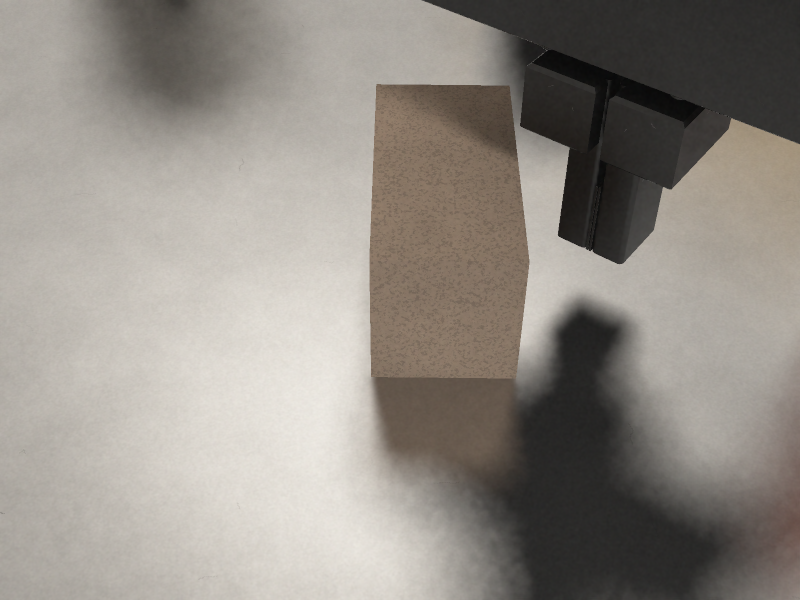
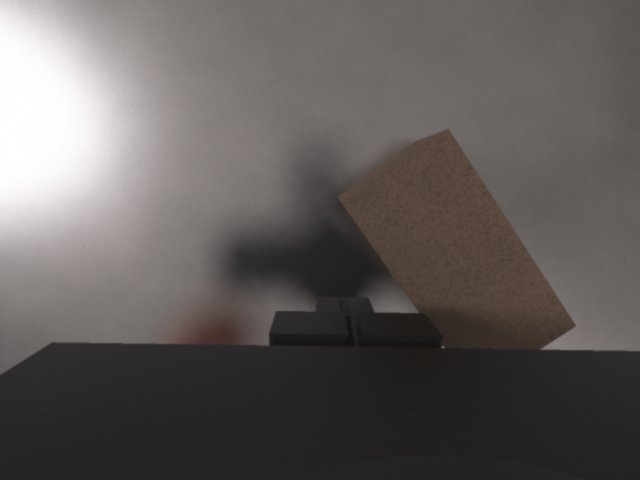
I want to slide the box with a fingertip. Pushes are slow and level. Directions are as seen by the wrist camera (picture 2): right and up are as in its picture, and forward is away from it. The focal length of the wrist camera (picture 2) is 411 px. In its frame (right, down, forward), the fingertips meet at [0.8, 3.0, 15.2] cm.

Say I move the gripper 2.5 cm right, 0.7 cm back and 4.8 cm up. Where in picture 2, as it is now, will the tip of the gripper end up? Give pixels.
[414, 190]

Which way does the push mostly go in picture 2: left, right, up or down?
up

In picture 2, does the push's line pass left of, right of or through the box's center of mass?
Left of it

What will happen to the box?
It slides, and turns clockwise by about 40° (seen from above).

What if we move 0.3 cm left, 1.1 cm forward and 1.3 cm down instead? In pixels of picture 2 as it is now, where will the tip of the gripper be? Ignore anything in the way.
[333, 349]

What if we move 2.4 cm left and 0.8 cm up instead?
[276, 301]

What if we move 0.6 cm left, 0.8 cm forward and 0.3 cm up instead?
[324, 311]

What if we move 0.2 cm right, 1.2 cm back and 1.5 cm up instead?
[350, 283]
